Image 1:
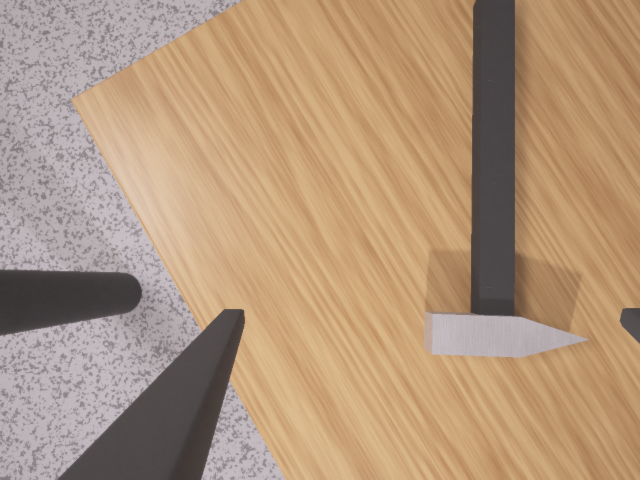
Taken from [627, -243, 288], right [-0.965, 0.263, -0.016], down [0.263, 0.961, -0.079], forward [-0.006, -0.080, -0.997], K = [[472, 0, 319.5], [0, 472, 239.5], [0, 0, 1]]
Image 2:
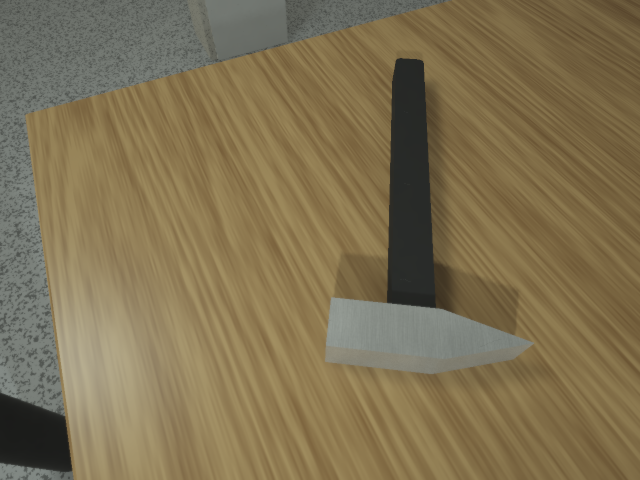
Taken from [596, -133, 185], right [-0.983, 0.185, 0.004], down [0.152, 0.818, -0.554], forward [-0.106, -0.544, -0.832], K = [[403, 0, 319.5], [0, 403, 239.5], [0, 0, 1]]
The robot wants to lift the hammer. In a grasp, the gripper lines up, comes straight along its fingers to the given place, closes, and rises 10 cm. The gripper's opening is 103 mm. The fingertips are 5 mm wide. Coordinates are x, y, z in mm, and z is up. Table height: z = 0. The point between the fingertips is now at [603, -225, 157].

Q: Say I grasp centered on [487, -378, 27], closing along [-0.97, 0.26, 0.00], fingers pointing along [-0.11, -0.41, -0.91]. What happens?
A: The fingers miss it, and close on air.
